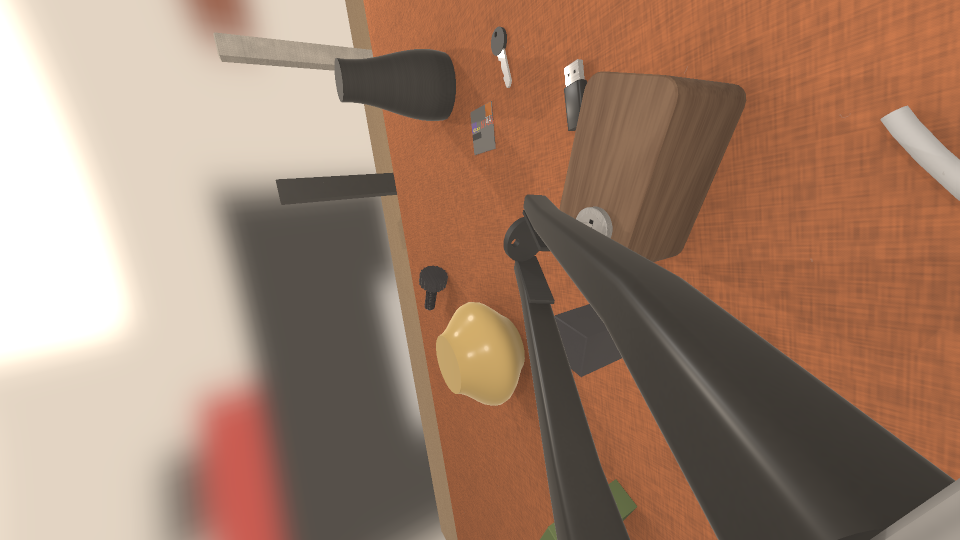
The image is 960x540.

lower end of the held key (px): [590, 226]
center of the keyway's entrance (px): [589, 228]
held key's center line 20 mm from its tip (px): [557, 232]
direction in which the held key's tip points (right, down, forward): [0.87, -0.20, 0.45]
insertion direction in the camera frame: [0.87, -0.19, 0.46]
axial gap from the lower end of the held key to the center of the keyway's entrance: 2 mm
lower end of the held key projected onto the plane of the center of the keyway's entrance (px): [592, 225]
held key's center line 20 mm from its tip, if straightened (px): [557, 232]
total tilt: 1 deg
